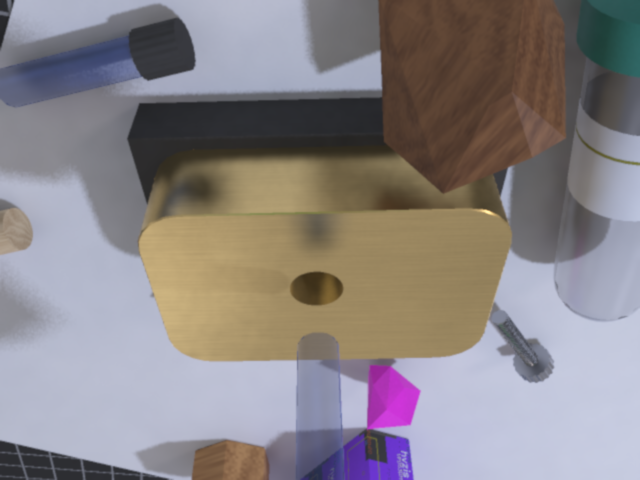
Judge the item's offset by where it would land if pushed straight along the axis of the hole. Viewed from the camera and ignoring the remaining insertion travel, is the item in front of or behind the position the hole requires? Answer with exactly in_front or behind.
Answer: in_front
